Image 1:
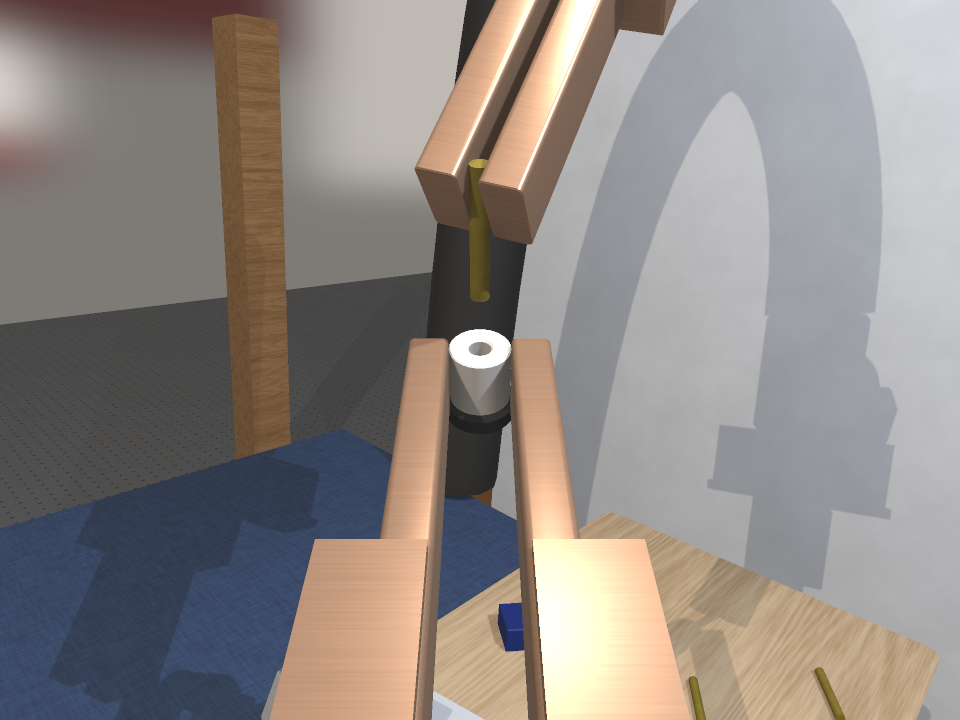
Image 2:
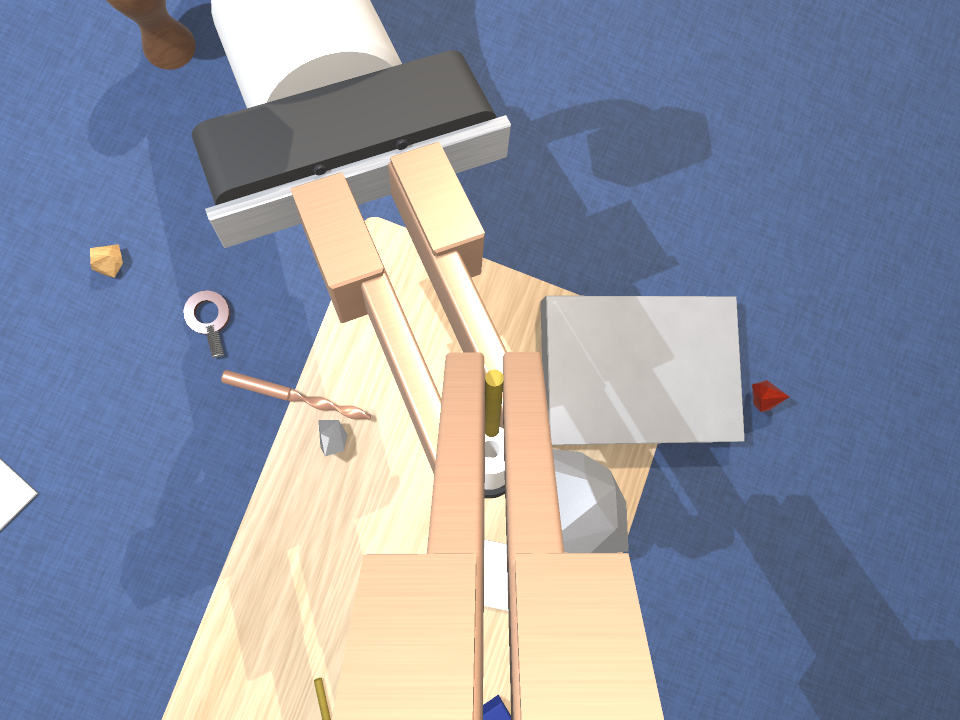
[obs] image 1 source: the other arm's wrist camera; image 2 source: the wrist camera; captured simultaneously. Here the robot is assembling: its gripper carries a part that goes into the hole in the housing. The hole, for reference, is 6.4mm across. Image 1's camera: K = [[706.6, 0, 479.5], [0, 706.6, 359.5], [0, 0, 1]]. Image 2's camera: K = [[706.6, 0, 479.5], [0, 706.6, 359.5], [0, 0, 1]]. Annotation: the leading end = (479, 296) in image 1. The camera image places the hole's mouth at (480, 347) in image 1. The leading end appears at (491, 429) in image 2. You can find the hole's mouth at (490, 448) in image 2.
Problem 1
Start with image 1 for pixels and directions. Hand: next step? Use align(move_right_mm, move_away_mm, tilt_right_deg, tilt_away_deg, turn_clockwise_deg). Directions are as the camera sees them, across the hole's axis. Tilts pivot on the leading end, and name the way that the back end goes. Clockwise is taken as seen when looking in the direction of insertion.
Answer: align(0.0, 0.1, 0, 0, 0)
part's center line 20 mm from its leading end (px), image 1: (479, 229)
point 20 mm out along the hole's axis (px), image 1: (480, 286)
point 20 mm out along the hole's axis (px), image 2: (491, 426)
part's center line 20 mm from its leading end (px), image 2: (493, 403)
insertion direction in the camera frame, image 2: [-0.01, 0.46, 0.89]
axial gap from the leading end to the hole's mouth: 17 mm
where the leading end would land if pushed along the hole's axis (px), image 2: (490, 448)
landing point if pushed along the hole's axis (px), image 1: (479, 347)
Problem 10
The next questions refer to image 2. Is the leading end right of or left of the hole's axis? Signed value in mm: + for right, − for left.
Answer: 0
